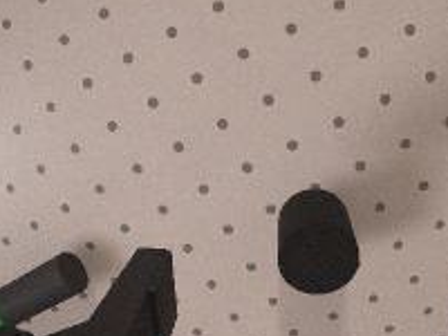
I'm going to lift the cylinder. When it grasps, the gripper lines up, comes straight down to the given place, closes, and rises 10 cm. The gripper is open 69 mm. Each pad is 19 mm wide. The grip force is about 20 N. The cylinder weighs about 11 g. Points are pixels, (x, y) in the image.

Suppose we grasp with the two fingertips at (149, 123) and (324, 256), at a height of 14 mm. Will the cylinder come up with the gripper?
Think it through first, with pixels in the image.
Way in: a finger hits the cylinder at (314, 293).
Answer: No.
